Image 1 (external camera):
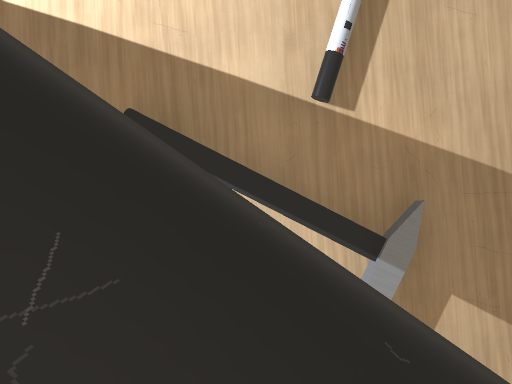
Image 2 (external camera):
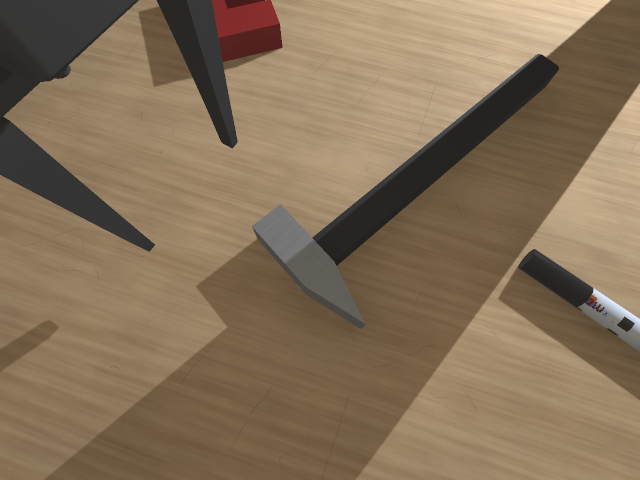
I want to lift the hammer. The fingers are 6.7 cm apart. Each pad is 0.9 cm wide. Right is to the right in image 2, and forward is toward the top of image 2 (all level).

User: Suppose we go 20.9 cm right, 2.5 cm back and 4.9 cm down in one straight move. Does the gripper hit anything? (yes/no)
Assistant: no
